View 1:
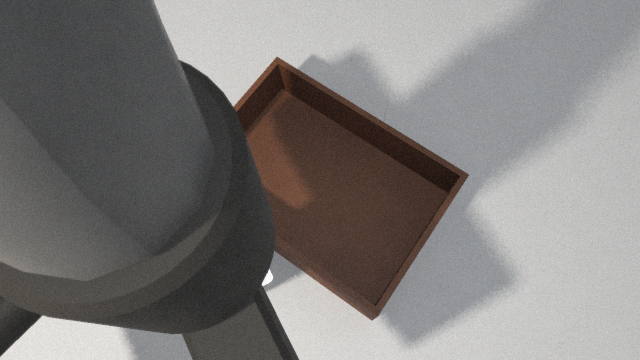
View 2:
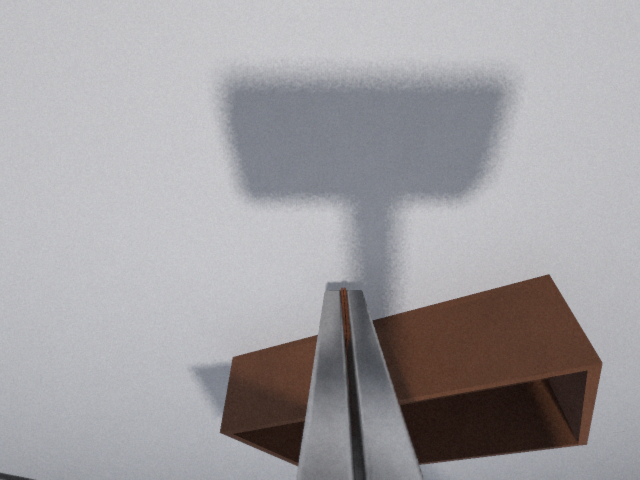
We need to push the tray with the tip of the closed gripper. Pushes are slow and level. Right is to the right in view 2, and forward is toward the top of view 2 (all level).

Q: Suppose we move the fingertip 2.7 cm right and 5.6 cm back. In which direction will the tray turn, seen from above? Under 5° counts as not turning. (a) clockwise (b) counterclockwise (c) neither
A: c

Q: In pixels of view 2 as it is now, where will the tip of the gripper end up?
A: (391, 364)

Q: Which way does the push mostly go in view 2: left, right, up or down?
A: down

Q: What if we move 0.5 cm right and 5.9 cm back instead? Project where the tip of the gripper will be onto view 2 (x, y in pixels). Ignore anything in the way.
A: (346, 368)
